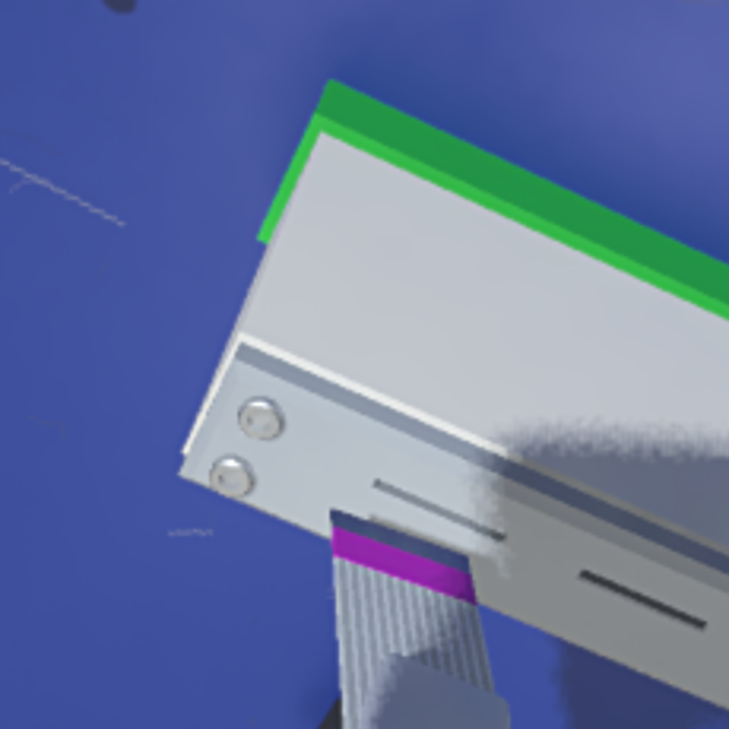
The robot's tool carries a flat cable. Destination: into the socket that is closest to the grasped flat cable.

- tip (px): (399, 534)
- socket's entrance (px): (439, 512)
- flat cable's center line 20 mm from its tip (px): (413, 638)
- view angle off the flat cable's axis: 30 degrees
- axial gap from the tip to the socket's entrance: 12.9 mm
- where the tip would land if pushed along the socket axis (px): (413, 465)
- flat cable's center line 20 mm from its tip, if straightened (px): (374, 659)
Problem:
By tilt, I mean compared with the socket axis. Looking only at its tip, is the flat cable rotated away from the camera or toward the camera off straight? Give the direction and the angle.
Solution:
Away from the camera, 9°
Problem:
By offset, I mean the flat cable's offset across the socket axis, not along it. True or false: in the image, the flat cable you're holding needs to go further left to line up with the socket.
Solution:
False
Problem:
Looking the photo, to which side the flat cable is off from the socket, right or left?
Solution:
Left
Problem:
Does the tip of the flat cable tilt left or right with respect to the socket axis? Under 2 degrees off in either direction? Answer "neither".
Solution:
left
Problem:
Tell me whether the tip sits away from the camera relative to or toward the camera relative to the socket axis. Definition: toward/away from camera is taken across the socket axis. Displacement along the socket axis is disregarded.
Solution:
toward
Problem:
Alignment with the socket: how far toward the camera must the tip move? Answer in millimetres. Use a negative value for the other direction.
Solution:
-6.0
